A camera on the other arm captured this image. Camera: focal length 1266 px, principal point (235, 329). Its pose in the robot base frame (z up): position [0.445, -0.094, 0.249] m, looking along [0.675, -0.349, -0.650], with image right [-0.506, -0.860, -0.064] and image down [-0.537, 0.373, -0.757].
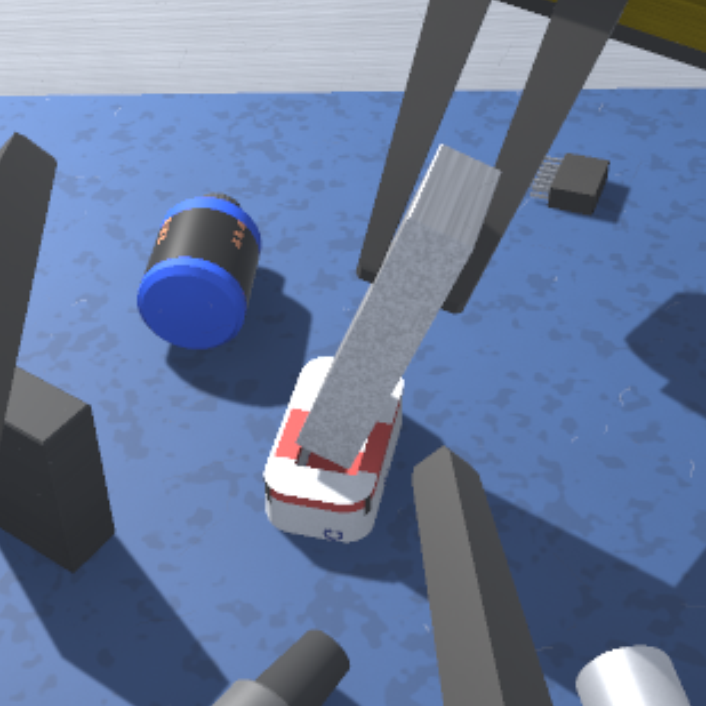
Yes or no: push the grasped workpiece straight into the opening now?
No. Tilt the grasped workpiece's rear end 20.0° left and 3.4° to the far side, pivoting on its lower end. Twist it 3.3° counterclockwise, as seen from its rear end. Then slide it straight in.
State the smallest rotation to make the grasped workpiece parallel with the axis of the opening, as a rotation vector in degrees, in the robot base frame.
[-15, 14, 0]
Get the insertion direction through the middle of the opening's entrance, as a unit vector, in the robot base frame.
[0.00, 0.00, -1.00]
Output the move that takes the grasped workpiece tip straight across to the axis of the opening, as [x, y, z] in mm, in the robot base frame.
[0.2, -0.2, 0.0]
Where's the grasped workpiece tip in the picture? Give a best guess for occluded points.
(339, 416)
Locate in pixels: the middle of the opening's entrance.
(339, 424)
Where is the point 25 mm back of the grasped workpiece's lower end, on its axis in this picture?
(373, 351)
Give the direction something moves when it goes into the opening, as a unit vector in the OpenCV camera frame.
[0.06, 0.76, 0.65]
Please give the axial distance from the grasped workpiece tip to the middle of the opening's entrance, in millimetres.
3
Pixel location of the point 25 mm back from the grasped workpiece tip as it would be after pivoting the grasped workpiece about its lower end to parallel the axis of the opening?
(338, 343)
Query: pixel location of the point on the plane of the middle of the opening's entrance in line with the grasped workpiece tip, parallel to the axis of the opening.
(339, 425)
